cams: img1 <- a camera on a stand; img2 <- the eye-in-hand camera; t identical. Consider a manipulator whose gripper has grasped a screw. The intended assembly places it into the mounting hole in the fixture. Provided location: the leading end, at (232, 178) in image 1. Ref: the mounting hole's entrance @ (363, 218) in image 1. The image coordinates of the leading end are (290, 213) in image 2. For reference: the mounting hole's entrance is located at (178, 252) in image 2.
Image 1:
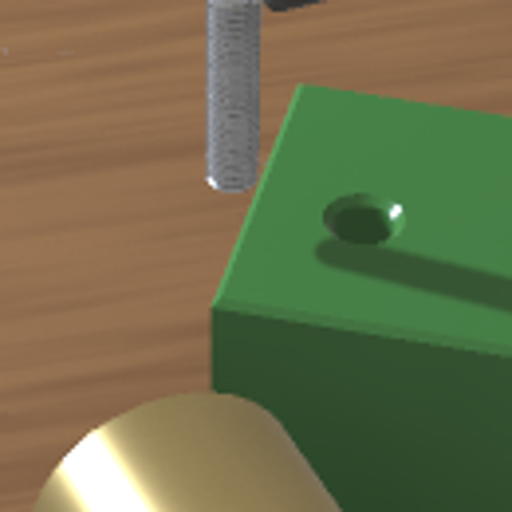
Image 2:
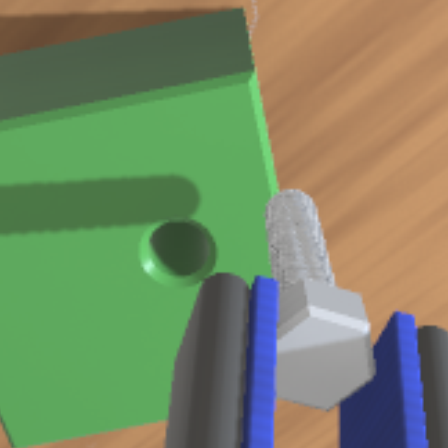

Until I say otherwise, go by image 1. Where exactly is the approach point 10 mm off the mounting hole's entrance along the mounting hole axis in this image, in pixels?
(366, 147)
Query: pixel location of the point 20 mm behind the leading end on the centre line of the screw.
(234, 30)
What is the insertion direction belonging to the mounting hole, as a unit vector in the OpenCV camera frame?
[-0.04, 0.68, 0.73]
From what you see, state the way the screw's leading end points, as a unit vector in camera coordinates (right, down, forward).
[-0.04, 0.67, 0.74]
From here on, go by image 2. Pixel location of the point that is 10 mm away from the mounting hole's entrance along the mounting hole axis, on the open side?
(176, 291)
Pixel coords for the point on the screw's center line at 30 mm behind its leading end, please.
(316, 351)
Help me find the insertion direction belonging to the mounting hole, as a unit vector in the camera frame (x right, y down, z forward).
[-0.10, -0.58, 0.81]
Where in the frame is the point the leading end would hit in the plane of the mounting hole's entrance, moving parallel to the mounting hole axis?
(285, 190)
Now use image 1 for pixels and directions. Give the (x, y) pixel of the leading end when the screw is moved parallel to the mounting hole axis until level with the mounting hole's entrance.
(232, 225)
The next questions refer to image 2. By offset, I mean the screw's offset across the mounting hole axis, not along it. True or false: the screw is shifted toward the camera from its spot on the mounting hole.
True
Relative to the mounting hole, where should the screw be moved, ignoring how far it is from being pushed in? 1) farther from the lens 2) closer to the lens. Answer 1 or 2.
1
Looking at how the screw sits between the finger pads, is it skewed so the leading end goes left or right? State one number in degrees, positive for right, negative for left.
0
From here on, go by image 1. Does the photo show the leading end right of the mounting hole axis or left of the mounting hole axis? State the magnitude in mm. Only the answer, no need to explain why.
left, 15 mm
